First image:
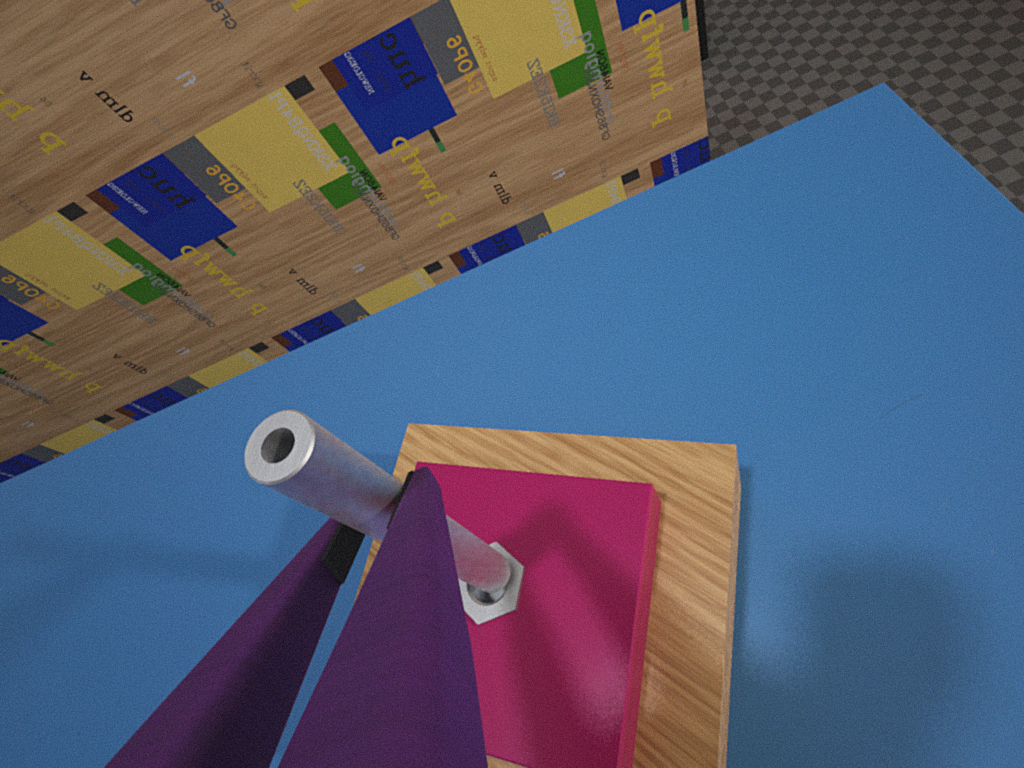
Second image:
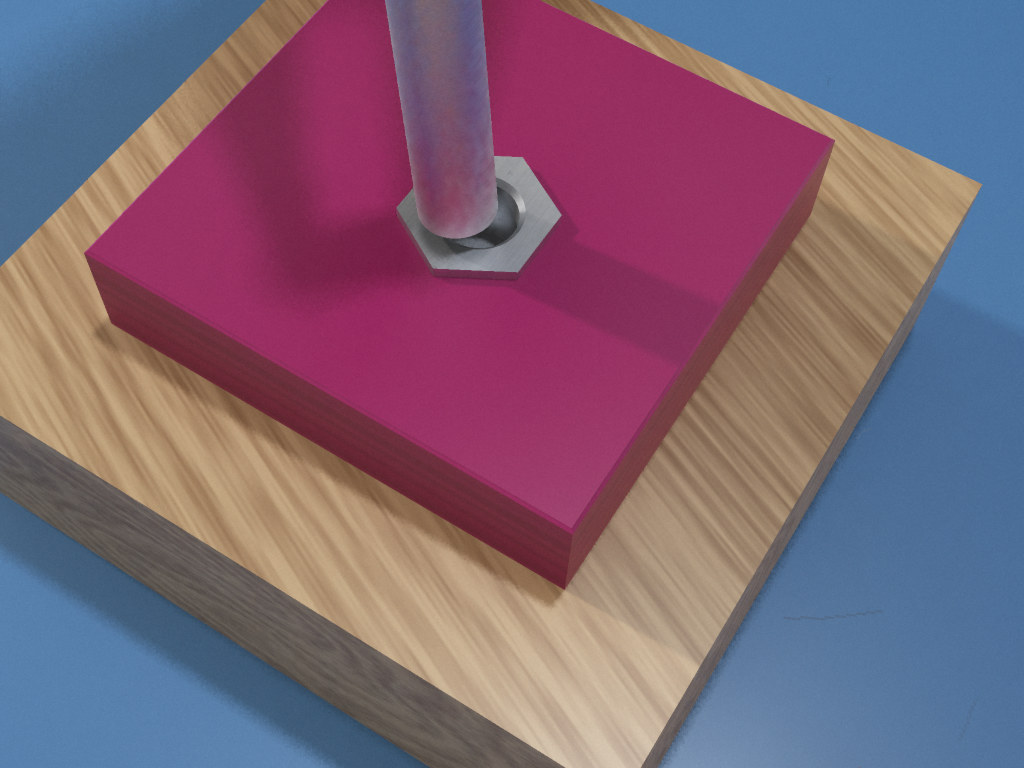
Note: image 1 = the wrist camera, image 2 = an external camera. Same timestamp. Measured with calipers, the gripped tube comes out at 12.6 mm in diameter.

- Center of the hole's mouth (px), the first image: (487, 581)
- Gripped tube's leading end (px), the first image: (491, 571)
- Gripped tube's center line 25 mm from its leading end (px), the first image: (465, 556)
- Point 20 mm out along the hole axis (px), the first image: (461, 569)
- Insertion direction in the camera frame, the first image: [0.35, 0.46, 0.82]
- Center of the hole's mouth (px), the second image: (479, 211)
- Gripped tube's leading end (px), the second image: (457, 206)
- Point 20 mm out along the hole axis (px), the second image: (479, 127)
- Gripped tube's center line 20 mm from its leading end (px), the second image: (447, 116)
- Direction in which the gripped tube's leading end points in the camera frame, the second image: [0.04, 0.55, 0.83]
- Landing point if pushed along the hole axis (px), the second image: (457, 218)
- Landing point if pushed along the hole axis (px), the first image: (495, 573)

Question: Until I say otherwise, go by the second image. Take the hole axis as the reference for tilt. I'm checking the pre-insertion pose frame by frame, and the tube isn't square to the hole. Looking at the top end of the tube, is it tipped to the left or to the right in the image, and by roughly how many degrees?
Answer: To the left, about 4°

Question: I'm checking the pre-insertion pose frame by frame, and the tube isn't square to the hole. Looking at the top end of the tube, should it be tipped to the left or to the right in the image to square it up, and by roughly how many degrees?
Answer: To the right, about 4°

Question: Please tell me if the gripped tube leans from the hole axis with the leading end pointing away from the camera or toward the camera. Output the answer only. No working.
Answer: Toward

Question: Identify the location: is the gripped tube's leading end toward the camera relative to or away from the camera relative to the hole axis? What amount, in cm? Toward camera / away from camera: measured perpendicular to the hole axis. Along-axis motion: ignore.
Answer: 0.13 cm toward

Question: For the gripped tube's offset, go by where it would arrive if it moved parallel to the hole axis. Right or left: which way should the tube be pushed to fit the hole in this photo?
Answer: It should be pushed to the right.

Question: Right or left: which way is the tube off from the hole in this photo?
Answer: It's off to the left.

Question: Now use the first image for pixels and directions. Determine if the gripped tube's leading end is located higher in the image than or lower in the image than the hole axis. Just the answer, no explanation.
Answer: Higher

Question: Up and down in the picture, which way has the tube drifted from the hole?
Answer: Up

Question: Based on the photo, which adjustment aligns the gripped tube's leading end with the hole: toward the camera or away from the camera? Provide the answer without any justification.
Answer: Away

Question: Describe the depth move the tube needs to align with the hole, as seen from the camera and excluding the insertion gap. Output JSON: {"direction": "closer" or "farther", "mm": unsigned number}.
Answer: {"direction": "farther", "mm": 1.3}
